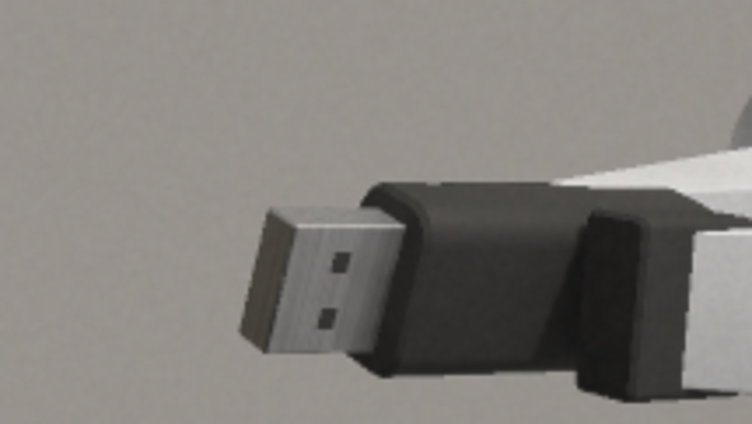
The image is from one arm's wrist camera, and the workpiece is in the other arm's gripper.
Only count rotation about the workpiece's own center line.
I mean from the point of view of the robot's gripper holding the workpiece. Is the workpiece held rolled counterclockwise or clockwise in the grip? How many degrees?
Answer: 14° counterclockwise
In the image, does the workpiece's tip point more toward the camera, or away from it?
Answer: Toward
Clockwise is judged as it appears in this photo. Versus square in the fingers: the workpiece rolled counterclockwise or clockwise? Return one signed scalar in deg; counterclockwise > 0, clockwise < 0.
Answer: -14
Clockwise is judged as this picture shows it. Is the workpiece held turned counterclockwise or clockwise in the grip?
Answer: Clockwise
